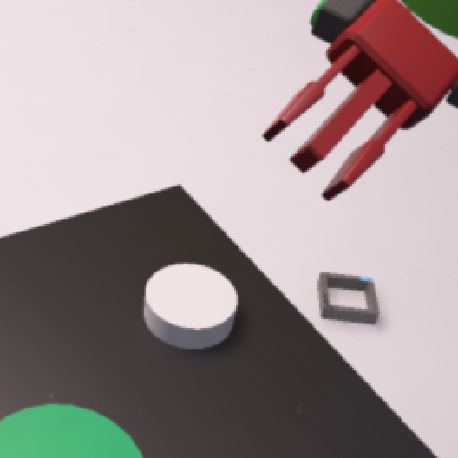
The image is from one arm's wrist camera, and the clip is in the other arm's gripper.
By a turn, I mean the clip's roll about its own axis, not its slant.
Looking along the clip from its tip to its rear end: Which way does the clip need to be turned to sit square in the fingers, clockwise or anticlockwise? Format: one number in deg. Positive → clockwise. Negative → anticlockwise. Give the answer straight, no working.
-19.7

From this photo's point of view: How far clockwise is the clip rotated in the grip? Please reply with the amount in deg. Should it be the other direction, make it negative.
19.7

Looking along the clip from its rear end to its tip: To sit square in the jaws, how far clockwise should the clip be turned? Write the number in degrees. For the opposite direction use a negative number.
19.7
